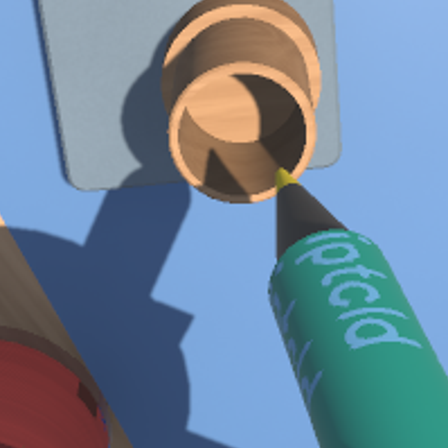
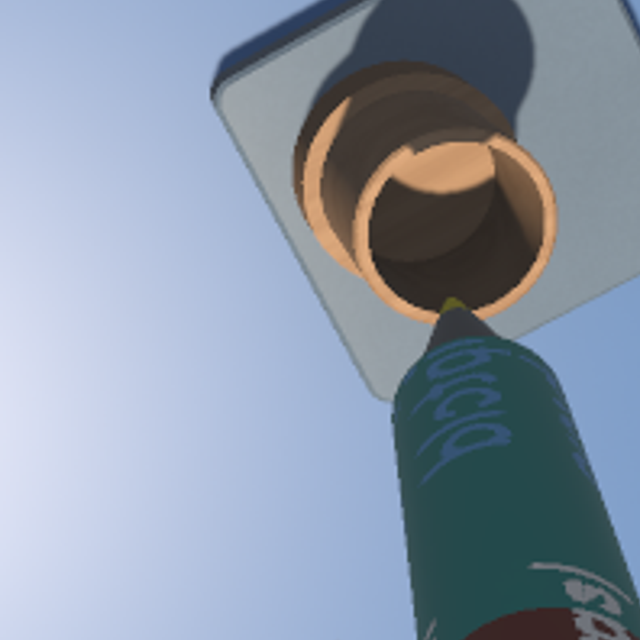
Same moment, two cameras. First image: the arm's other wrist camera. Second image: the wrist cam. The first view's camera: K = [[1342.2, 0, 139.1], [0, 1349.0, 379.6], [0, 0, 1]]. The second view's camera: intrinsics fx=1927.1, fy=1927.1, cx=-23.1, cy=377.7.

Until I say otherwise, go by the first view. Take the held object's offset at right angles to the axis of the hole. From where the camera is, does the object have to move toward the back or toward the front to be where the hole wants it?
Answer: back

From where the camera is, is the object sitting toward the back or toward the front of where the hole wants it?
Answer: front

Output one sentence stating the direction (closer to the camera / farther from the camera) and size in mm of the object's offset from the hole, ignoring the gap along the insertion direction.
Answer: The object is 1 mm closer to the camera.

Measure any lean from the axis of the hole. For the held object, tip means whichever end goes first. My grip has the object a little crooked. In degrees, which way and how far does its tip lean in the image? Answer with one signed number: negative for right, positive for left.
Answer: 8°

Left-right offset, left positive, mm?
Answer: -5 mm

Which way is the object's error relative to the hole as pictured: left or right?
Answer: Right

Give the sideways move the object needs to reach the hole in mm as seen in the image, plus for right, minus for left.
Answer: -5 mm

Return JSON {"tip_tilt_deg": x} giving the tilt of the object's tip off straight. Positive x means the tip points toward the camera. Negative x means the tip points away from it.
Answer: {"tip_tilt_deg": 3}

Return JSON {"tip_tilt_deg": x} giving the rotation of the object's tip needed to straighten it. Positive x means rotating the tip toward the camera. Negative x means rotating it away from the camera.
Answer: {"tip_tilt_deg": -3}

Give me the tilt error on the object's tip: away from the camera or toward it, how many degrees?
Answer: Toward the camera, 3°
